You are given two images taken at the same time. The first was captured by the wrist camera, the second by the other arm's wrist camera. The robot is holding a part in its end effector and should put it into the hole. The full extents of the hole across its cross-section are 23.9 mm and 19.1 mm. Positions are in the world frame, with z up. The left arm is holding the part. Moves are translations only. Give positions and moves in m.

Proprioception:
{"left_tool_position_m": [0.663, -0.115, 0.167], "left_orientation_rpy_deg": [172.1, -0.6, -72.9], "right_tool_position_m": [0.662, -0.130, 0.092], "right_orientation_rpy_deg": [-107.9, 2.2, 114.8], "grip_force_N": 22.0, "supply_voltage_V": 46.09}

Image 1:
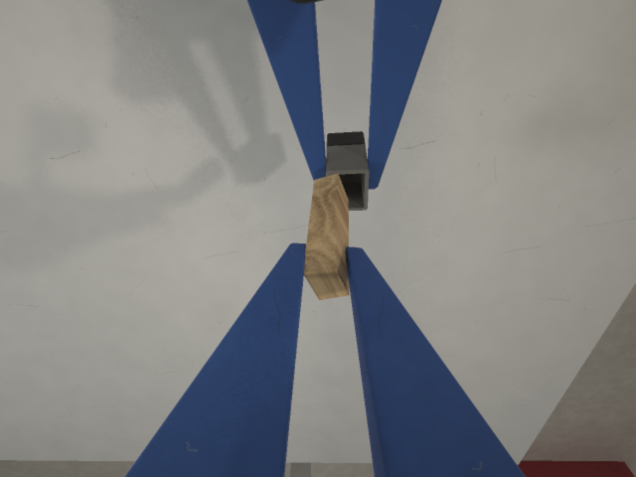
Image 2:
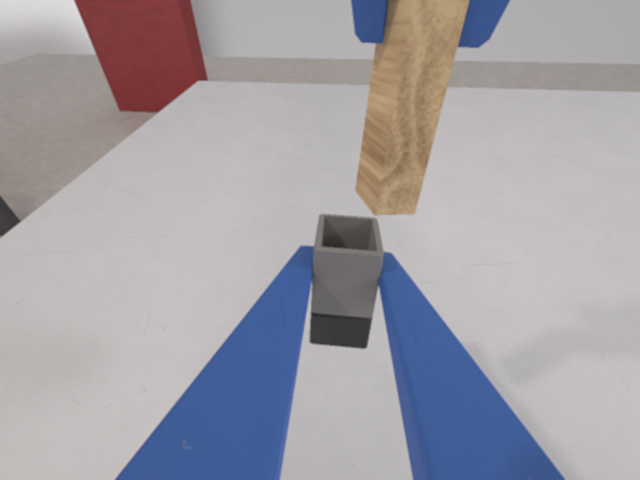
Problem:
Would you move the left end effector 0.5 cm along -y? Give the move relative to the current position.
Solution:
[0.000, -0.005, 0.000]
